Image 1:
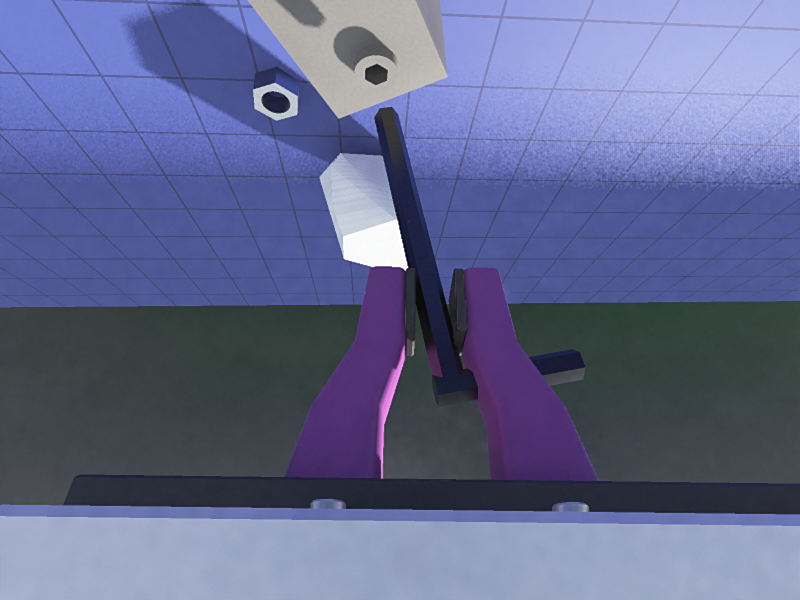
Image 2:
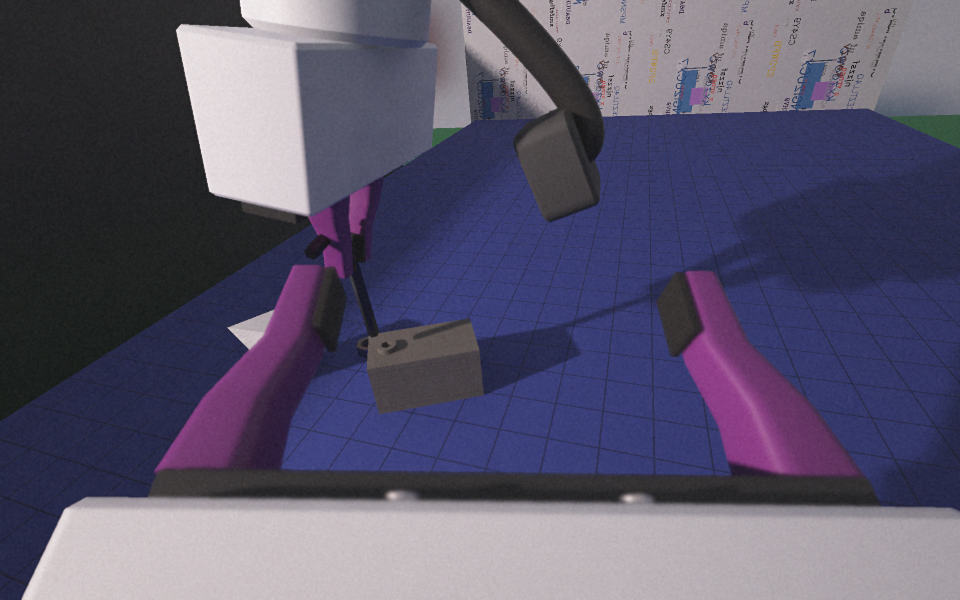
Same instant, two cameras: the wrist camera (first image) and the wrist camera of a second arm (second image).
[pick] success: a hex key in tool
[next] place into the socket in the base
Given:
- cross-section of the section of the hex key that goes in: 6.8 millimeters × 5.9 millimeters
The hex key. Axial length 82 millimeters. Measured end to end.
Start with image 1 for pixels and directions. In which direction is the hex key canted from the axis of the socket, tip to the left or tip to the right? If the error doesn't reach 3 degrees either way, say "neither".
Left
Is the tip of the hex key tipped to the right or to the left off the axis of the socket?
Left
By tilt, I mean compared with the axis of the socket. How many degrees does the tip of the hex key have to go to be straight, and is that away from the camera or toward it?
3°, toward the camera
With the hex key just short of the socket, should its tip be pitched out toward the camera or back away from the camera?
Out toward the camera
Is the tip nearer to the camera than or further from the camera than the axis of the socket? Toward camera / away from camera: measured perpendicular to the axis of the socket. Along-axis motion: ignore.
Further
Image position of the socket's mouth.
(376, 74)
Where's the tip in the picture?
(385, 115)
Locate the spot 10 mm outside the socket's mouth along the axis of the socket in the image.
(376, 102)
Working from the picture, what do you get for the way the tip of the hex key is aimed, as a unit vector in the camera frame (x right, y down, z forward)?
[-0.19, -0.89, 0.42]
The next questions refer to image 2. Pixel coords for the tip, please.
(374, 334)
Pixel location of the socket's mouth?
(386, 344)
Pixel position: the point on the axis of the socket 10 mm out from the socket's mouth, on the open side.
(383, 331)
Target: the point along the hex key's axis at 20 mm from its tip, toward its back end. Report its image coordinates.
(366, 310)
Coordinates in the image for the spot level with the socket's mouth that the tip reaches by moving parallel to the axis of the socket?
(377, 345)
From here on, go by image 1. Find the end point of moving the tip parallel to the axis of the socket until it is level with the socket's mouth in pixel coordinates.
(385, 90)
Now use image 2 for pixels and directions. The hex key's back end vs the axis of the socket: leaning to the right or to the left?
Left
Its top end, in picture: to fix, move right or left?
right
